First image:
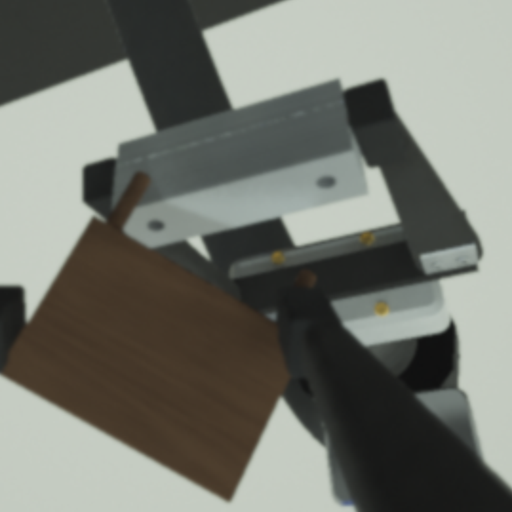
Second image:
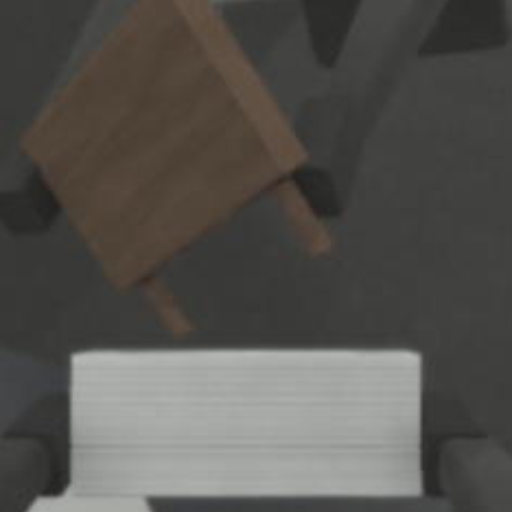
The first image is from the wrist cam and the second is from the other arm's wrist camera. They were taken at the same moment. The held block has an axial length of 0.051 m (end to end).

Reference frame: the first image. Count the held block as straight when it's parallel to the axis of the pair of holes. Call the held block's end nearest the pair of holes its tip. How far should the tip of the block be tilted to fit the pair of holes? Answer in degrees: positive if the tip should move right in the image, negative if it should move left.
-29°
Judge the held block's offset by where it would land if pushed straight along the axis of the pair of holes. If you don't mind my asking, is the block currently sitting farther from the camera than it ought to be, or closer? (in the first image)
closer
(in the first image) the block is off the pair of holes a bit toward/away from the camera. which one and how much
toward, 5.6 mm
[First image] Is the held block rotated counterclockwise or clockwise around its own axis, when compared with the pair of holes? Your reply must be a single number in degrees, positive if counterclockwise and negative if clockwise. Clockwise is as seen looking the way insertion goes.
-42
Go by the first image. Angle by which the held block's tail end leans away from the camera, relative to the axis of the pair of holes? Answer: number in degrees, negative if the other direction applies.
+17
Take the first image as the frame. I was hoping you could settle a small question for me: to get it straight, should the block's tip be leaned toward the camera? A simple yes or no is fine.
No
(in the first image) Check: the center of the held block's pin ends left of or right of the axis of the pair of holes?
Left
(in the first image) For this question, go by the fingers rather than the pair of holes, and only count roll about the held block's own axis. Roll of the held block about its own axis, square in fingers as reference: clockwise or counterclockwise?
Clockwise
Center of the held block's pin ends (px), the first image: (227, 224)
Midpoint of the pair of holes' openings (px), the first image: (237, 204)
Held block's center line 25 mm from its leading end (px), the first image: (174, 324)
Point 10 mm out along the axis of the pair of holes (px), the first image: (239, 239)
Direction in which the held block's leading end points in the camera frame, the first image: [0.47, -0.83, 0.30]
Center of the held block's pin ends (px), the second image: (248, 298)
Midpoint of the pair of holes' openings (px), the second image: (248, 353)
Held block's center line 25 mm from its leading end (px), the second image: (174, 184)
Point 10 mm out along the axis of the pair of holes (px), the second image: (248, 297)
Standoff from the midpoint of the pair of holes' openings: 9.9 mm
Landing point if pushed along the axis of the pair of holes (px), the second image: (248, 351)
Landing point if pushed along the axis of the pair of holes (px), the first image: (226, 189)
